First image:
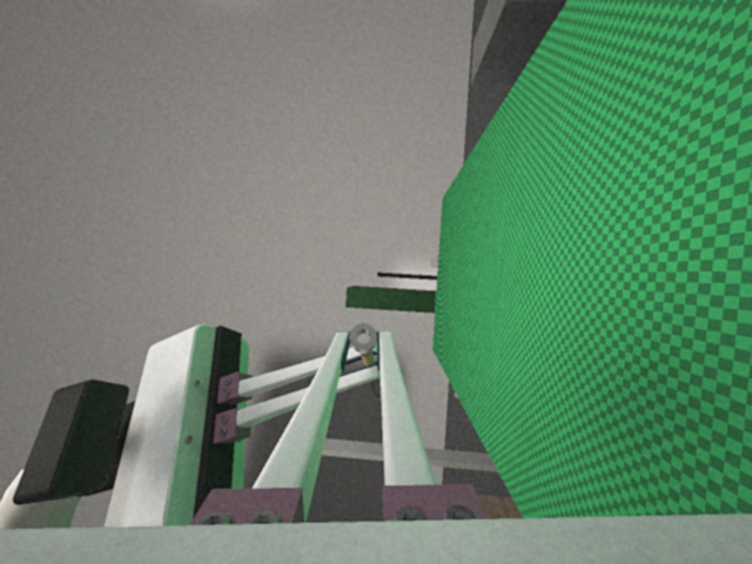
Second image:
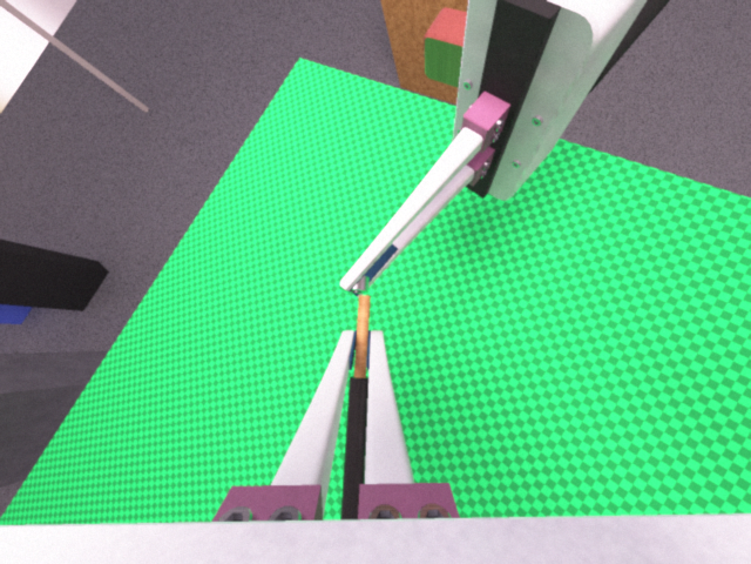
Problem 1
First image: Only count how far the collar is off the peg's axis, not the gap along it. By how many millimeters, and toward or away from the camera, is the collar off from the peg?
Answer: 5.4 mm away from the camera.

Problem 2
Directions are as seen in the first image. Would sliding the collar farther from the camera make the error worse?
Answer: Yes

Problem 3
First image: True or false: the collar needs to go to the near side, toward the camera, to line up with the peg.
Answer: True
